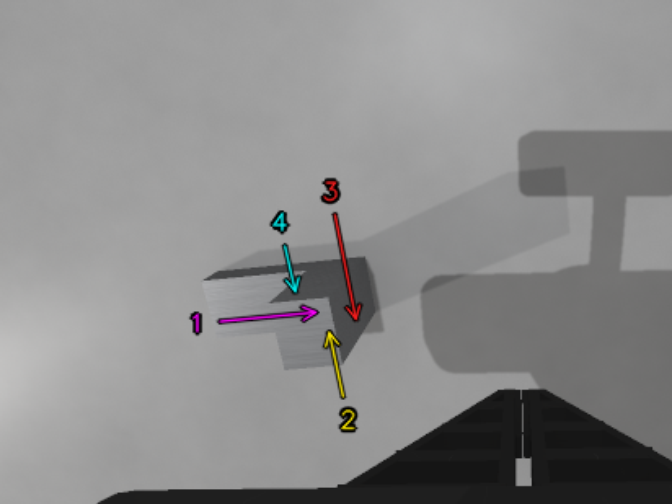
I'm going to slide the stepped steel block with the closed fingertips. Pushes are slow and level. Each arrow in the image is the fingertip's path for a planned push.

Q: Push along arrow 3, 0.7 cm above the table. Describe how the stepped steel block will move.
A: It slides, and turns clockwise by about 40° (seen from above).
